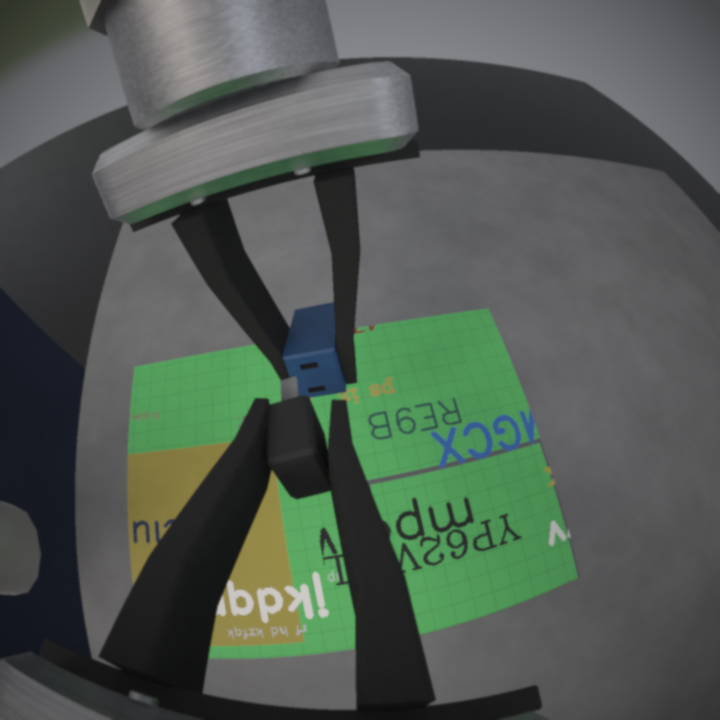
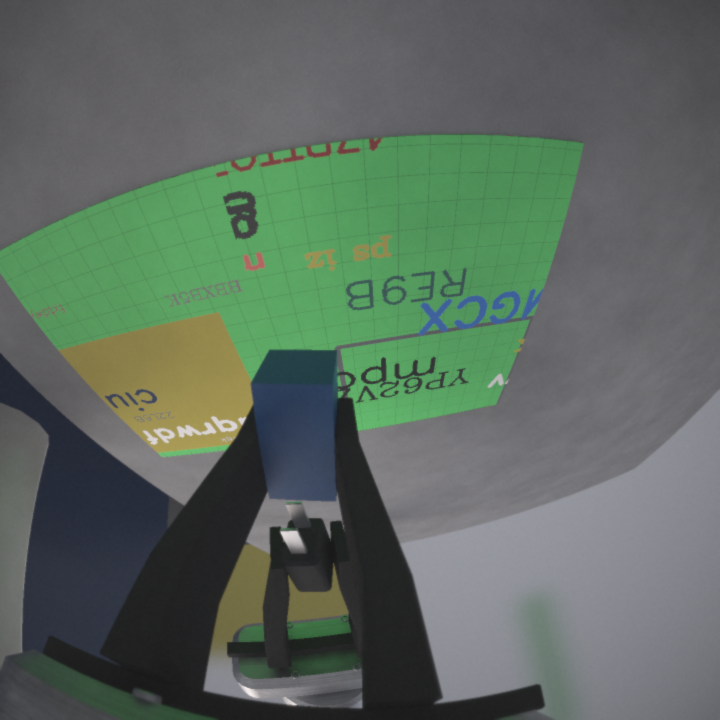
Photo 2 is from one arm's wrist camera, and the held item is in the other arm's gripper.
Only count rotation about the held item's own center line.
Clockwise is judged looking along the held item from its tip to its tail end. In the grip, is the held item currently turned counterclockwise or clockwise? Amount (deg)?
13 deg clockwise
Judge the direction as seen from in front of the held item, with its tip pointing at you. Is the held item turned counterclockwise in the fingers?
No
